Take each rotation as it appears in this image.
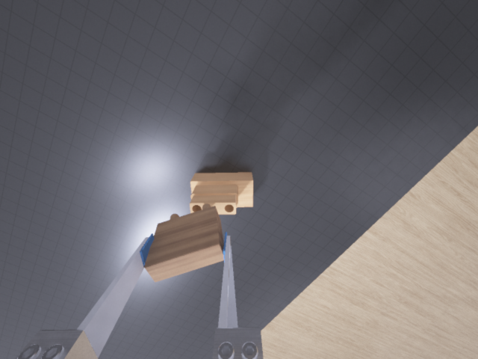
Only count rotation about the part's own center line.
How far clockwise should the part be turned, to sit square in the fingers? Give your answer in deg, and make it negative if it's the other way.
13.2
